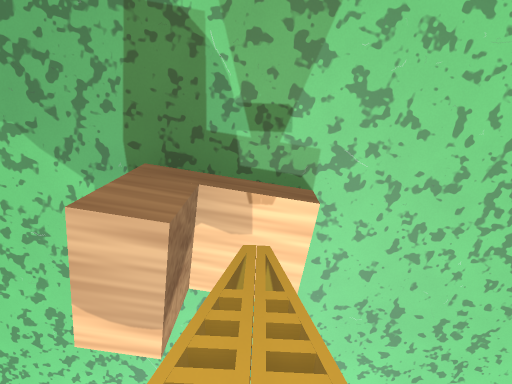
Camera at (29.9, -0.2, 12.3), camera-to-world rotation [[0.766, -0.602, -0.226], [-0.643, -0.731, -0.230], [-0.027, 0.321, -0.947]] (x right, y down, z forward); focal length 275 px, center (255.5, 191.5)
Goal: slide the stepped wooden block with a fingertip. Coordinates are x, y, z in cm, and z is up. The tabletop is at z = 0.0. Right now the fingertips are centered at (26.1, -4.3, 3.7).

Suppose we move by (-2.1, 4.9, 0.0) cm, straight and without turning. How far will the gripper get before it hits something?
About 1.8 cm

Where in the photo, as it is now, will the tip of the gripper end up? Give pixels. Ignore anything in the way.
(112, 197)

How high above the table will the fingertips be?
3.7 cm
